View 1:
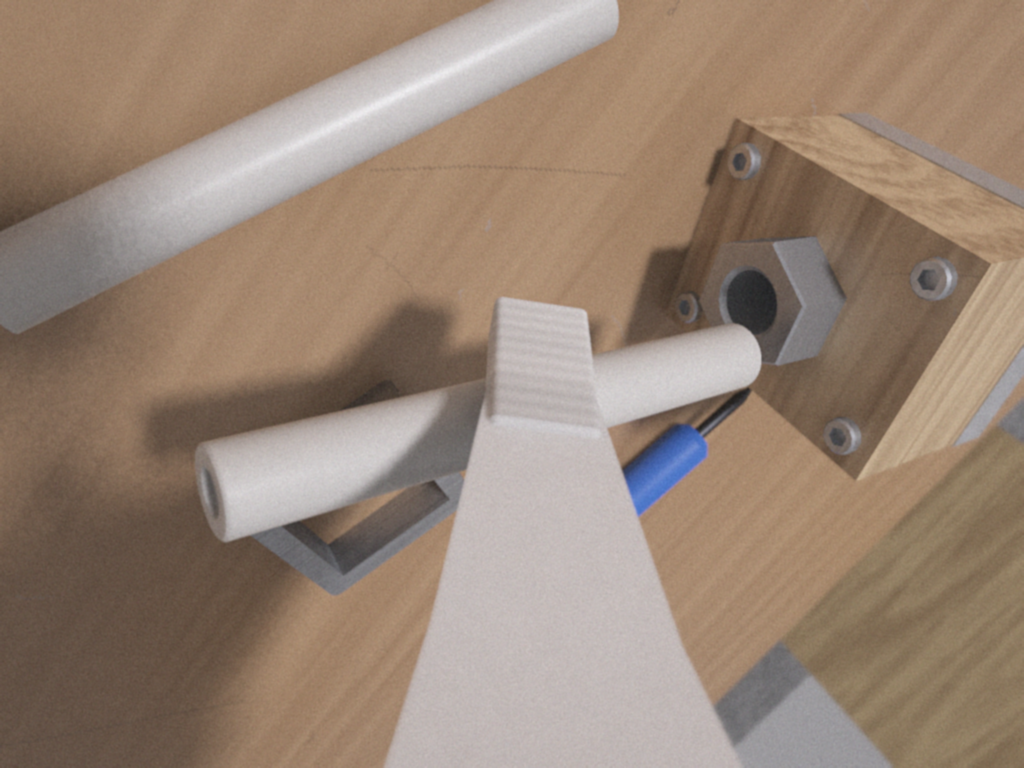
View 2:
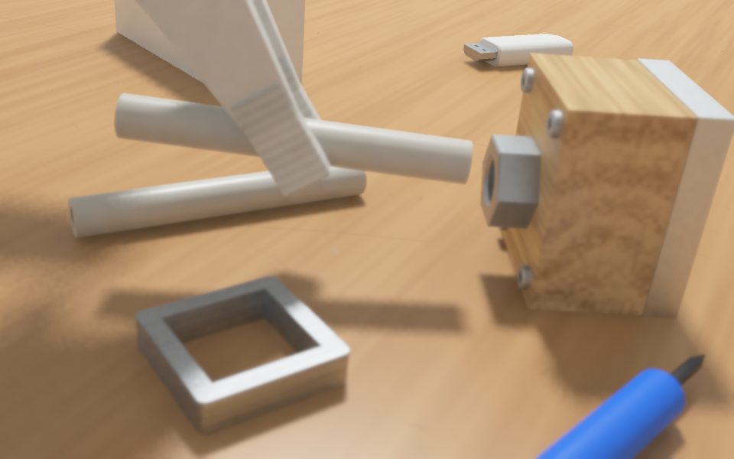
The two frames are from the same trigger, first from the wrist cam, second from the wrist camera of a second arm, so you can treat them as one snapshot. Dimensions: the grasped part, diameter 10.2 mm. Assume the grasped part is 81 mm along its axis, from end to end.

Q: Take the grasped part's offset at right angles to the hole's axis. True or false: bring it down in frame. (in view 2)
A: True
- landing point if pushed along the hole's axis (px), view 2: (496, 164)
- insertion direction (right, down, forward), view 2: [1.00, 0.05, 0.06]
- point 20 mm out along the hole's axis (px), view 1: (653, 320)
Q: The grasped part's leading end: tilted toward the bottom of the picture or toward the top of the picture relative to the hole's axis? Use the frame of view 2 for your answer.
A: down
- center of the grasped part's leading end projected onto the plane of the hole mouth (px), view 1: (763, 348)
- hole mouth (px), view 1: (747, 303)
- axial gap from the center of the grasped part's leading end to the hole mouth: 6.8 mm
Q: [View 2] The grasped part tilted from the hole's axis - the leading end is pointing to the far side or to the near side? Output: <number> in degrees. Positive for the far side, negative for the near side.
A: 0
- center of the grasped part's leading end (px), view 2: (467, 162)
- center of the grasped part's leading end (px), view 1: (733, 355)
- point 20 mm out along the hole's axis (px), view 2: (407, 175)
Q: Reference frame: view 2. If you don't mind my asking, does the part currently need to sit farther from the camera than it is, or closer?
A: farther
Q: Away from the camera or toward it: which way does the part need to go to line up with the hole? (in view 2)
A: away
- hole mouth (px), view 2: (489, 180)
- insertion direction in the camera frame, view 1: [0.85, -0.18, 0.50]
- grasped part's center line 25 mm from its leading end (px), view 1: (617, 386)
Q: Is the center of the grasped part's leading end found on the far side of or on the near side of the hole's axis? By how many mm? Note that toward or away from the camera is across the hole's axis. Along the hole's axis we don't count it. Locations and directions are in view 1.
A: 1.4 mm to the near side
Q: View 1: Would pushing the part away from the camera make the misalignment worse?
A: No
